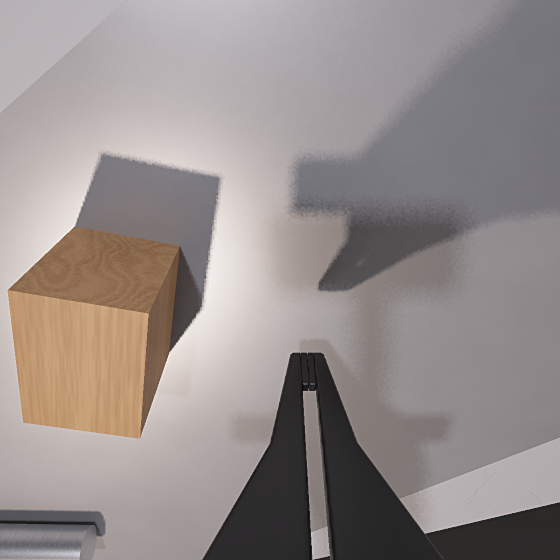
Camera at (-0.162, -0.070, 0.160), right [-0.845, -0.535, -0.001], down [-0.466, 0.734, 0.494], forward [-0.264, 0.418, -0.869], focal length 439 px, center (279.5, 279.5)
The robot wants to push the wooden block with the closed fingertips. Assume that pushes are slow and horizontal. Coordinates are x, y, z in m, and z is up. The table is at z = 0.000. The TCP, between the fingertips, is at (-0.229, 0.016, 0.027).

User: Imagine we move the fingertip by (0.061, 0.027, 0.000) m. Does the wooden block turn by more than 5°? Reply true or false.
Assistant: false

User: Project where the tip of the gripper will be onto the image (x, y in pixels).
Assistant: (130, 334)

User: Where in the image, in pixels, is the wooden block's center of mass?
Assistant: (106, 329)

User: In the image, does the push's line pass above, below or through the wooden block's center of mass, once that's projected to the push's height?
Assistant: Through it
